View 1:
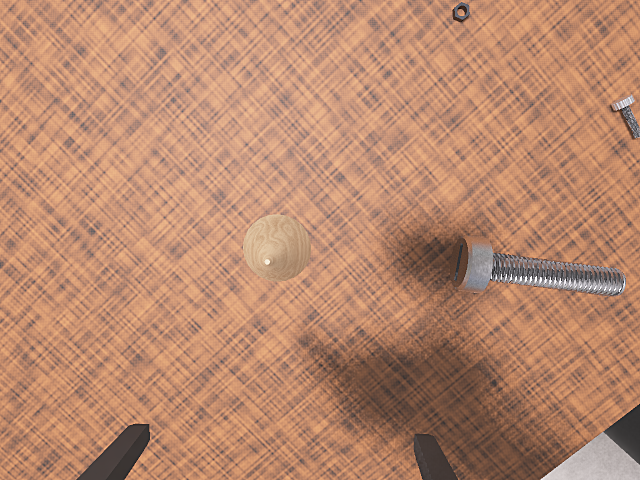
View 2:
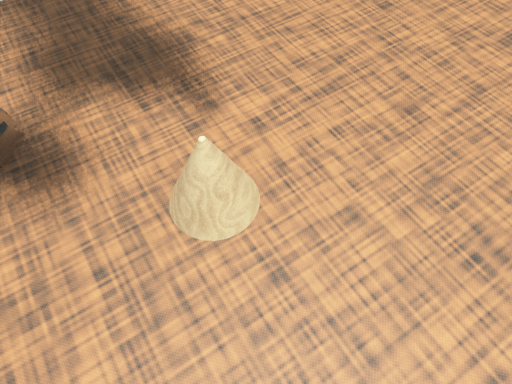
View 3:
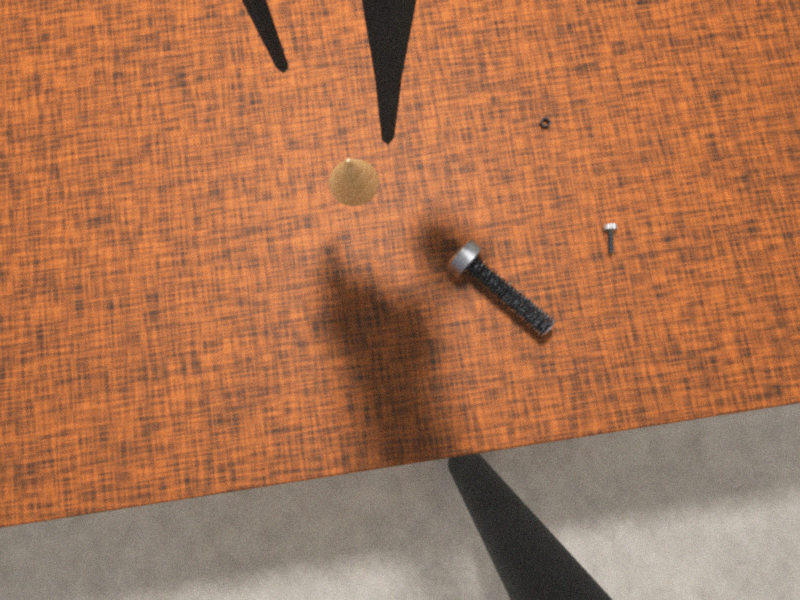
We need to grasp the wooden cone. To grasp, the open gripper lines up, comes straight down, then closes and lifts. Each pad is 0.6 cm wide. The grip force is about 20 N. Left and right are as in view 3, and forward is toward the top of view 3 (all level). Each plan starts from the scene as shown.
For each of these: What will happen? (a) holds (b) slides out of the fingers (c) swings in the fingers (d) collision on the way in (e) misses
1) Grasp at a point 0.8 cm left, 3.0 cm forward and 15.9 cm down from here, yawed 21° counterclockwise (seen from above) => a
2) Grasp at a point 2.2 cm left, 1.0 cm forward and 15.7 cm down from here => e
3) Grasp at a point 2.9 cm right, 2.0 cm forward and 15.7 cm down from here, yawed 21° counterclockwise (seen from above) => d
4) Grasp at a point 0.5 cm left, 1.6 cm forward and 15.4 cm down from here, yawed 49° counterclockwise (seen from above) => e
